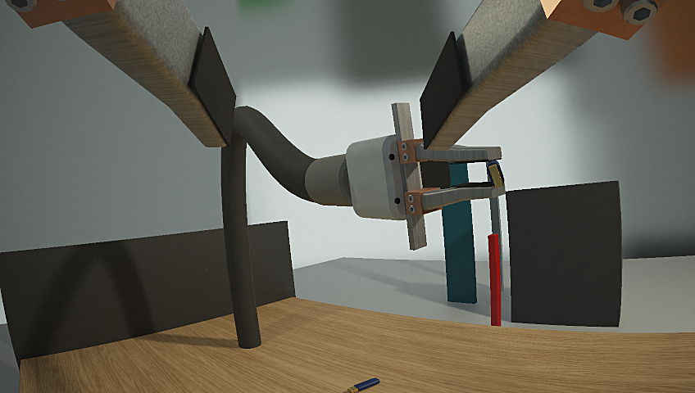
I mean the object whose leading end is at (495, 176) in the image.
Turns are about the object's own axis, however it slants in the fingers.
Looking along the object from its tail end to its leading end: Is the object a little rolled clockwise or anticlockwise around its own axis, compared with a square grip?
Clockwise

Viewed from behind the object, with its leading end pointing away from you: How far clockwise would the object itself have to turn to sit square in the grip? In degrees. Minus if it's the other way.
-13.9

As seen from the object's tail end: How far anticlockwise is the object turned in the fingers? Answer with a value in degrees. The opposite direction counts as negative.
-13.9

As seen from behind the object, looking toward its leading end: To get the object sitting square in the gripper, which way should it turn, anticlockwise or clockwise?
Anticlockwise
